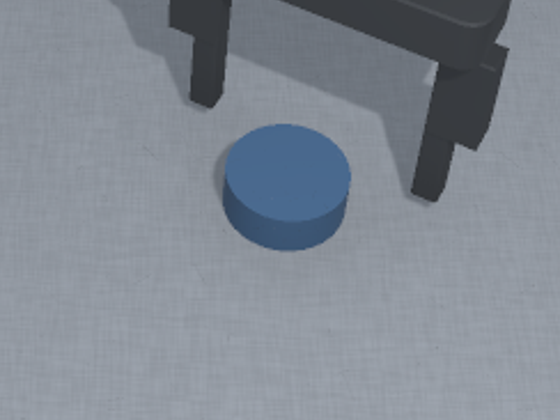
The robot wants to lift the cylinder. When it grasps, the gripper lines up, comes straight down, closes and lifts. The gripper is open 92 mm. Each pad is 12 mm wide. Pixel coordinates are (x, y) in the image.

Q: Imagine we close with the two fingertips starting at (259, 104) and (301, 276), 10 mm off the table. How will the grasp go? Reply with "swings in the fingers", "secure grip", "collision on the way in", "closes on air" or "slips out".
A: secure grip
